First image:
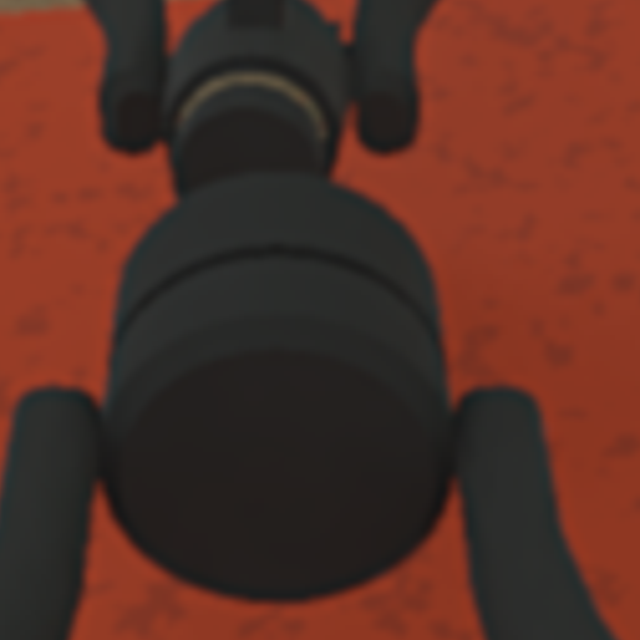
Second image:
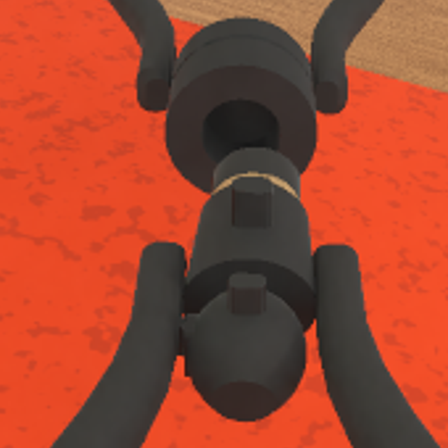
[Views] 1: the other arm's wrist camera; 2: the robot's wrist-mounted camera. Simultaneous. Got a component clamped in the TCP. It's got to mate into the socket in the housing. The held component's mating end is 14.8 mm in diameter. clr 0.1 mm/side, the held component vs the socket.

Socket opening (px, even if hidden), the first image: [277, 316]
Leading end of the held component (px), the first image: [246, 178]
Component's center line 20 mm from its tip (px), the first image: [255, 114]
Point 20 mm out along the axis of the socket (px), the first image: [277, 204]
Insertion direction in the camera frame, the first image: [0.00, 0.60, -0.80]
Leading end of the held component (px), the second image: [256, 180]
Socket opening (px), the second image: [241, 135]
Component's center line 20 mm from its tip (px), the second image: [251, 262]
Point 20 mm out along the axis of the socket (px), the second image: [239, 192]
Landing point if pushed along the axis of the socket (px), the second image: [256, 123]
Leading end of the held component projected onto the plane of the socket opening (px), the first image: [243, 291]
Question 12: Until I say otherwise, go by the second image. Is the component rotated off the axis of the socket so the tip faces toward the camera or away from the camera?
Toward
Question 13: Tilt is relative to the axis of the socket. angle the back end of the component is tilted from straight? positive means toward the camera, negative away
-9.1°
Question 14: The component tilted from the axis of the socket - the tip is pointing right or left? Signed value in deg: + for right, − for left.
1.9
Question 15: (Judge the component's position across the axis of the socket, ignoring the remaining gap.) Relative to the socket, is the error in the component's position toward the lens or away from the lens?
Toward the lens
